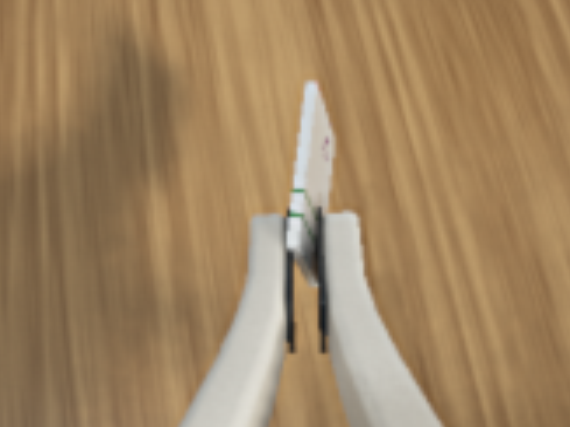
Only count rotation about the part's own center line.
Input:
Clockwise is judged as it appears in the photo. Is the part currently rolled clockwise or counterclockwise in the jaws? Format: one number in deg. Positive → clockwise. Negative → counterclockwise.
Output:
-9

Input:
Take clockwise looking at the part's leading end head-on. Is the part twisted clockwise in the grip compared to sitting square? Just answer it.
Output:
Yes

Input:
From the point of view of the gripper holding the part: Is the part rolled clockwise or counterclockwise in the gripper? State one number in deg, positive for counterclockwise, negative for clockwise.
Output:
9

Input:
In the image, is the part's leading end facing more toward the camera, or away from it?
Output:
Away

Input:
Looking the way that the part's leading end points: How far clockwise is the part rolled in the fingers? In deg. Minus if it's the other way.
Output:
-9
